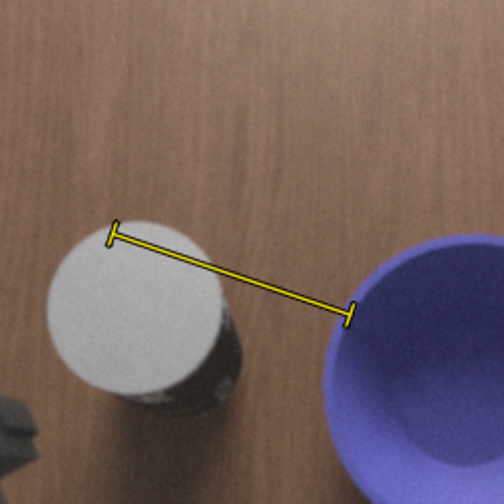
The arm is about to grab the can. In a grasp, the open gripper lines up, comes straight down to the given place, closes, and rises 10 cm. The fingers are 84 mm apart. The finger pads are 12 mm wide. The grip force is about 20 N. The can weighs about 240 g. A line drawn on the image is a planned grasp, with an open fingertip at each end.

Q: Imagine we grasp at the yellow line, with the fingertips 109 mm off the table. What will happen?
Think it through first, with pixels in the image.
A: Open fingertips: (112, 233) and (350, 314)
Way in: clear.
The fingers overlap it by 25 mm from their tips.
They only catch its edge, so the first finger pushes it aside.
Answer: A finger catches its edge, and pushes it aside.
